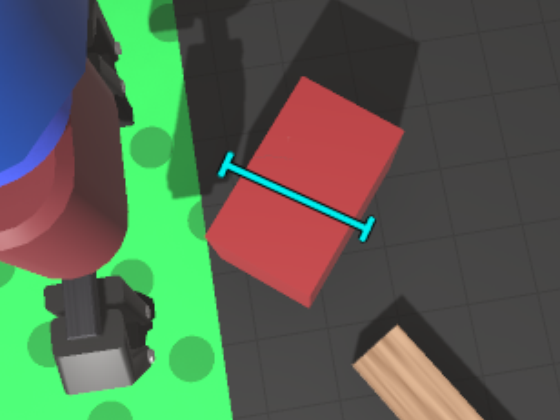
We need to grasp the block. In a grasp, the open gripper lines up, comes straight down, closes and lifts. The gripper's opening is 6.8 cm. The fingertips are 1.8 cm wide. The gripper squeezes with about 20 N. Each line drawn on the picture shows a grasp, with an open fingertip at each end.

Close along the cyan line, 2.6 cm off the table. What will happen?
It's held firmly, and lifts cleanly.
